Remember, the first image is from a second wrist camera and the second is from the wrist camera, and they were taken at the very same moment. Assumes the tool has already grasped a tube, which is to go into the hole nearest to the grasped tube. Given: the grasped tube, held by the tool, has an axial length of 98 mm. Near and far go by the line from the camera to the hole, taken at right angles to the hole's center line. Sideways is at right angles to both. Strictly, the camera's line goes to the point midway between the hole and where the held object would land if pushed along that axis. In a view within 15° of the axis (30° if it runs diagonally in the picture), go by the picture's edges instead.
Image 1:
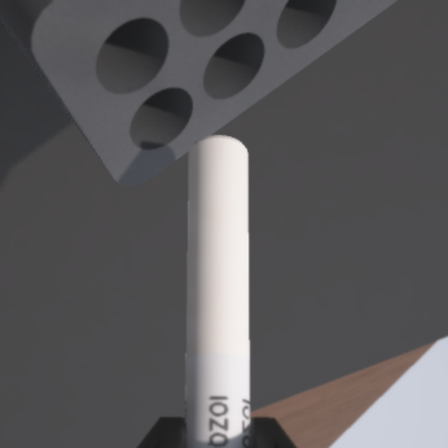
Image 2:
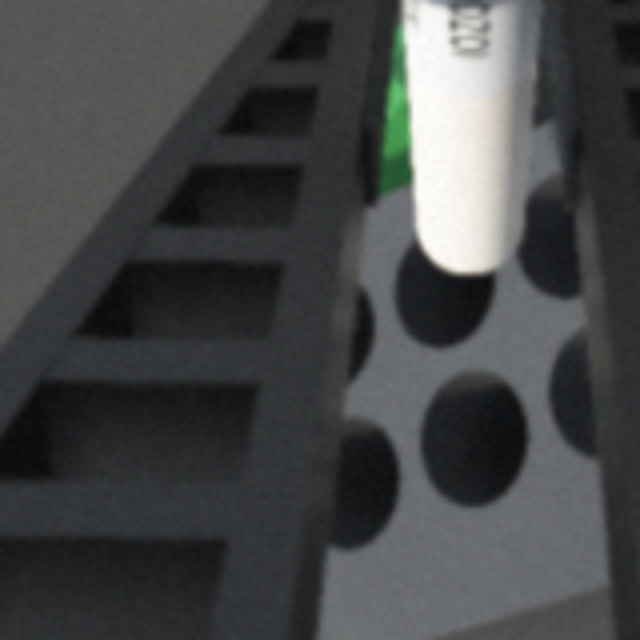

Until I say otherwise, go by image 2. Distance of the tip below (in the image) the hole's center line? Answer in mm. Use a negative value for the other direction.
2.9

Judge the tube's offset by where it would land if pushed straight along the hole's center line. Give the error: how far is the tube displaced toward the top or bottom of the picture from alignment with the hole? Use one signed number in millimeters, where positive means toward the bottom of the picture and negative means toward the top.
+2.9 mm

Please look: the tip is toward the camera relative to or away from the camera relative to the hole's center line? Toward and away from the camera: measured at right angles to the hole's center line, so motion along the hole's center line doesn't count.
away

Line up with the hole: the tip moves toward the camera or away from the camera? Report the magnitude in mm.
toward, 5.1 mm
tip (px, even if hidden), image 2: [470, 224]
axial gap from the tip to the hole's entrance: 15.0 mm
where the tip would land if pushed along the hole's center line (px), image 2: [531, 244]
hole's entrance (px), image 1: [161, 119]
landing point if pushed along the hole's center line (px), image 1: [183, 106]

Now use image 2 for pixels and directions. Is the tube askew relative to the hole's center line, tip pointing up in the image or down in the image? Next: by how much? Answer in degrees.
down, 21°

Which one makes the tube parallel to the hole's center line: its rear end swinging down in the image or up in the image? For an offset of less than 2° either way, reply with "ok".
down
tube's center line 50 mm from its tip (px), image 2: [472, 32]
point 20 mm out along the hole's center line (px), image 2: [488, 206]
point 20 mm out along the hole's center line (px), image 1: [208, 179]

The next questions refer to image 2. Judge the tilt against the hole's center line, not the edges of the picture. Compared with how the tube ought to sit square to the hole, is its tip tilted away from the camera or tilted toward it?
Away from the camera

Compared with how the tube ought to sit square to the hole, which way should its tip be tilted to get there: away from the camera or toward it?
Toward it
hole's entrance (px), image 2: [569, 233]
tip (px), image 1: [218, 150]
